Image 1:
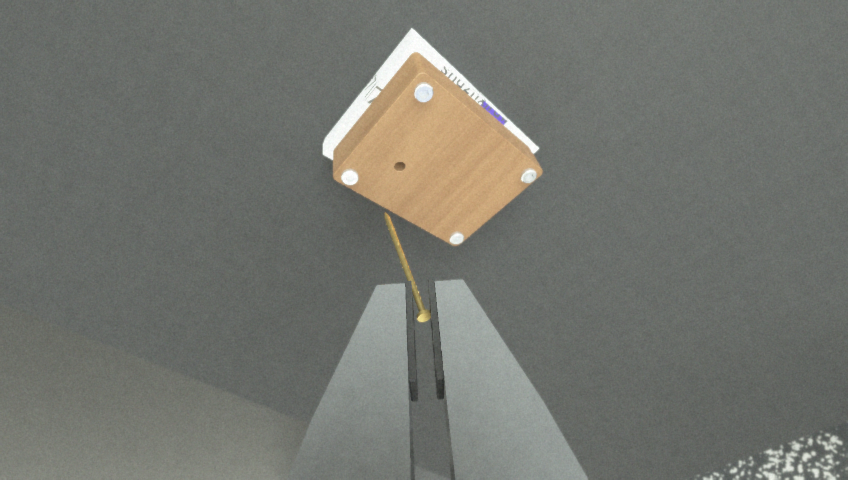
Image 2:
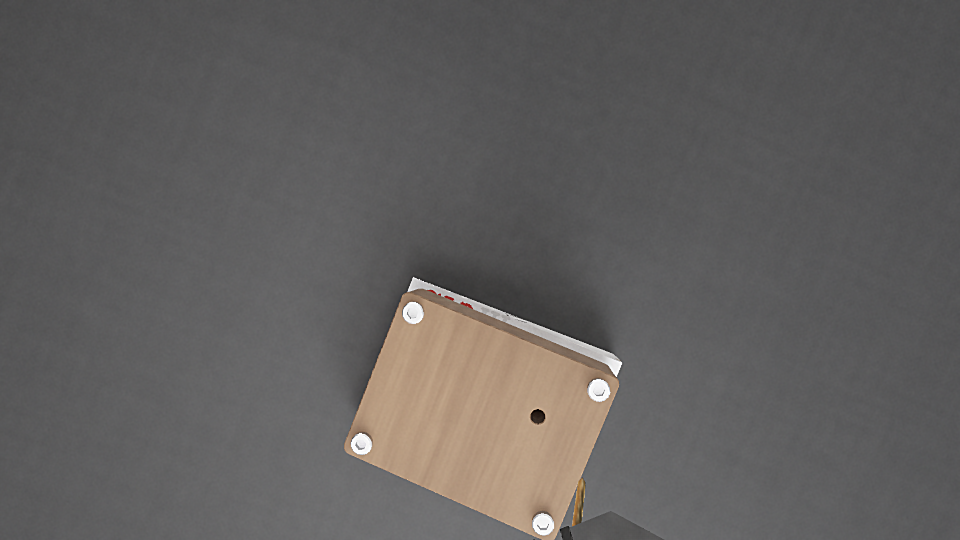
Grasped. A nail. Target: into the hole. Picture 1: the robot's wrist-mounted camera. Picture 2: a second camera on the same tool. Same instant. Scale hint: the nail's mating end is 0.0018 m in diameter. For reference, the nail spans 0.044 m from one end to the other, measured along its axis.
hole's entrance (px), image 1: (399, 166)
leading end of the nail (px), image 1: (385, 212)
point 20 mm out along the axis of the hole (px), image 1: (405, 198)
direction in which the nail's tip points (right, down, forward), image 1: [-0.31, -0.69, 0.66]
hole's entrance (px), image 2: (537, 416)
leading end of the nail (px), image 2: (582, 478)
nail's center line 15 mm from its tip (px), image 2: (578, 510)
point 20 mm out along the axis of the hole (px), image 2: (538, 439)
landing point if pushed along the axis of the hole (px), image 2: (571, 429)
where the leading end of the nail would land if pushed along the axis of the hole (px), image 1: (377, 154)
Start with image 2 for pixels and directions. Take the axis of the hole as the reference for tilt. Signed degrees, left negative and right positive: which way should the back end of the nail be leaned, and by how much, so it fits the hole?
+9.0°
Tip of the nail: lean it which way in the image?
Left
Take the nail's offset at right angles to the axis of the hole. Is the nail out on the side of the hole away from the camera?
Yes
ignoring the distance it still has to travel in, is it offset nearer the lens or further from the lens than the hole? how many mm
further from the lens, 4.9 mm
